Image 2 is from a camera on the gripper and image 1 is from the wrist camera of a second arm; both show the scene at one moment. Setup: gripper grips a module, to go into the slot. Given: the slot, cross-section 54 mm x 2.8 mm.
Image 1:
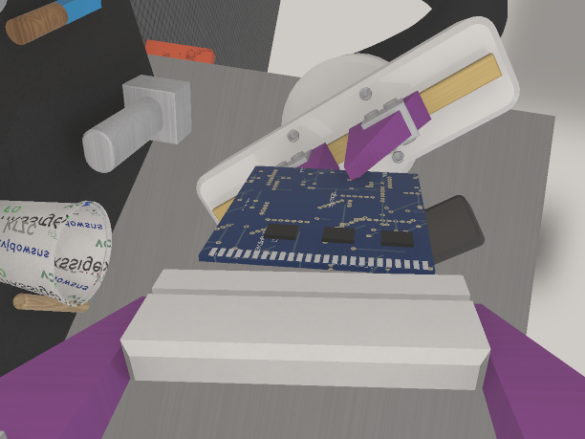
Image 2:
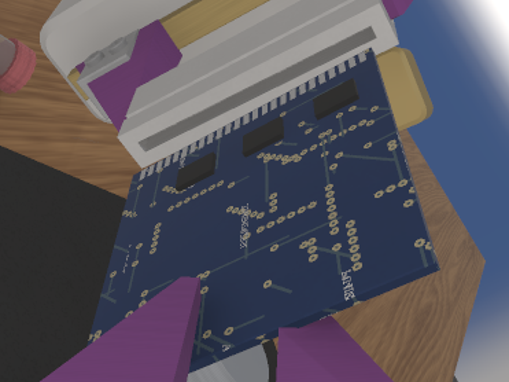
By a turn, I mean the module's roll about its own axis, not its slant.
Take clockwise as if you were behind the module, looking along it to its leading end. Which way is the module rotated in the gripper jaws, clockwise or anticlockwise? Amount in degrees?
anticlockwise, 31°

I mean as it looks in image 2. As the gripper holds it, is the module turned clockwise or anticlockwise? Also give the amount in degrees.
anticlockwise, 31°

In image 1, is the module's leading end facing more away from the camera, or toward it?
toward

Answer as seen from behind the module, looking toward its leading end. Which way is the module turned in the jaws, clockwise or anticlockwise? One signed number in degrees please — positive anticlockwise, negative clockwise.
31

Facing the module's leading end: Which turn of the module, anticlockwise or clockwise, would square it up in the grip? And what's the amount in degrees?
anticlockwise, 31°
